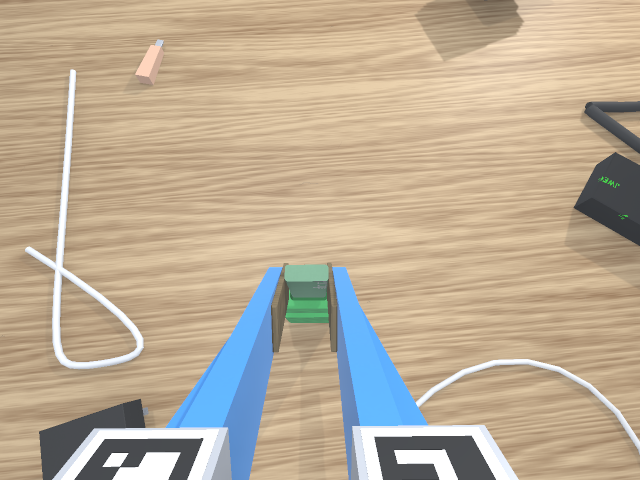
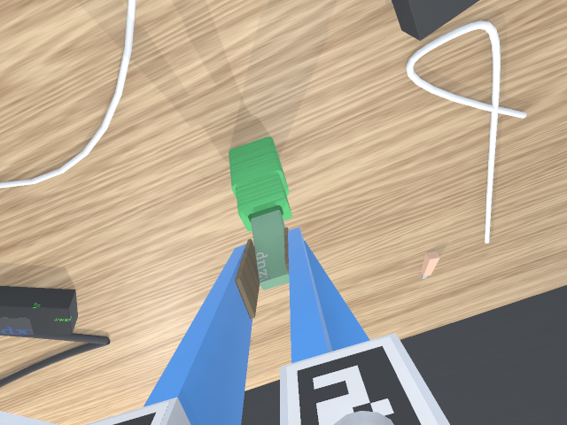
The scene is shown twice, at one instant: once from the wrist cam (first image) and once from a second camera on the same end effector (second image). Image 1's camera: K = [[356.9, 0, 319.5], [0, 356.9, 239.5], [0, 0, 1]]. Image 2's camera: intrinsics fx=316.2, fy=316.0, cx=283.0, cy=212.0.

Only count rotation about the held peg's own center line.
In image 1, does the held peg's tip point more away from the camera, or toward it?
Away
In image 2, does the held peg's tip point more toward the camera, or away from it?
Away
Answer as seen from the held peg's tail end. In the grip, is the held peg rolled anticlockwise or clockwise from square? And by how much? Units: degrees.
0°
